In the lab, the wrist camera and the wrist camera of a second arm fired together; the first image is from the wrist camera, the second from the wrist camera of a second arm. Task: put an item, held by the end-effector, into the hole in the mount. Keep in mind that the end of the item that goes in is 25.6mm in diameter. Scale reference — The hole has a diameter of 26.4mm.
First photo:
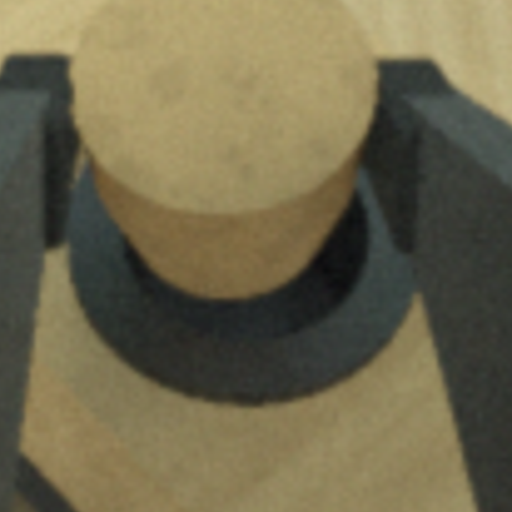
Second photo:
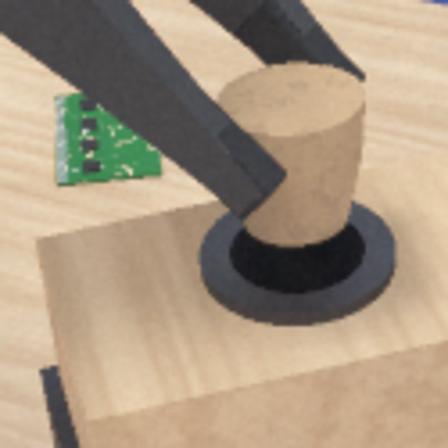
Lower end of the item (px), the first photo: [228, 209]
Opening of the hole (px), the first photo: [246, 229]
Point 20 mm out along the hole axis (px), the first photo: [258, 122]
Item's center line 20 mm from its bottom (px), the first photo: [223, 105]
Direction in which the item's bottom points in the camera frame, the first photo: [0.07, 0.52, 0.85]
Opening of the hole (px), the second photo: [297, 250]
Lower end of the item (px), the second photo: [295, 216]
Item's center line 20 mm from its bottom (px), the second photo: [291, 122]
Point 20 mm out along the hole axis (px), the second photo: [295, 162]
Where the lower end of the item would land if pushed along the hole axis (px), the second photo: [296, 242]
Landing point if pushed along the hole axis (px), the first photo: [225, 239]

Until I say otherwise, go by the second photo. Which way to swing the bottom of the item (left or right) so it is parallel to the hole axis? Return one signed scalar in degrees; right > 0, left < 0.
-1

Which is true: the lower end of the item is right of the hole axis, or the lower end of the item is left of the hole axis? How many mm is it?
Left, 0.1 mm

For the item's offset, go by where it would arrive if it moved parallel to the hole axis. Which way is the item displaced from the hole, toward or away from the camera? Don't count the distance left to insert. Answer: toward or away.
away

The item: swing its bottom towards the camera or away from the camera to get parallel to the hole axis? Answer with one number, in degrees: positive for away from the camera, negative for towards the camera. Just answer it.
5

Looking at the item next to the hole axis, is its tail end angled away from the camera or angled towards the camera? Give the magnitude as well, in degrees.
Away, 5°

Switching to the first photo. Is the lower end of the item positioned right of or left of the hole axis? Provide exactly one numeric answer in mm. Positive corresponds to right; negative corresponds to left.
-2.1

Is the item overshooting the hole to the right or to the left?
left

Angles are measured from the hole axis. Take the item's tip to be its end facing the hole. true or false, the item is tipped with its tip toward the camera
false
